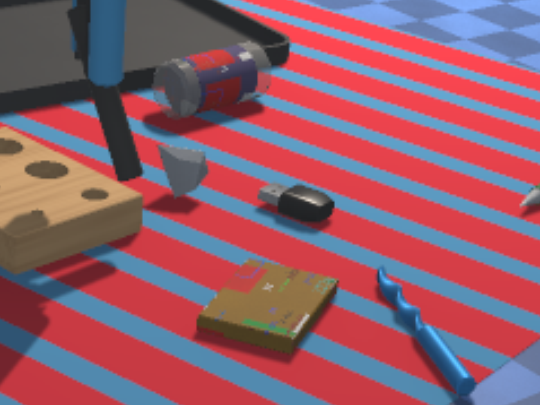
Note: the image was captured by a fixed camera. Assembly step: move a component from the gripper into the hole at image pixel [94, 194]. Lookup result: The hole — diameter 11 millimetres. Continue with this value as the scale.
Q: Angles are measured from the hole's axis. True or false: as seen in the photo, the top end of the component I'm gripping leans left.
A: True

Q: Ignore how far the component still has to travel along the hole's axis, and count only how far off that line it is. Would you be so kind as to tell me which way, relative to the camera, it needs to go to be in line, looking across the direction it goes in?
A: Away from the camera

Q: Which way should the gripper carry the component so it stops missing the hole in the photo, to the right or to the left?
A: It should carry it to the left.

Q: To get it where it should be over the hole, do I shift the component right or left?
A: left

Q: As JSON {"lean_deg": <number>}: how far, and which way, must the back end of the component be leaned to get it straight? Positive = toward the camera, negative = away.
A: {"lean_deg": 14}

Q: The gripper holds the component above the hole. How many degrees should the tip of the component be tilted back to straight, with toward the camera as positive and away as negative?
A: -14°

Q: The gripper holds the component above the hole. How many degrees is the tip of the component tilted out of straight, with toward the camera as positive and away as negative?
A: +14°
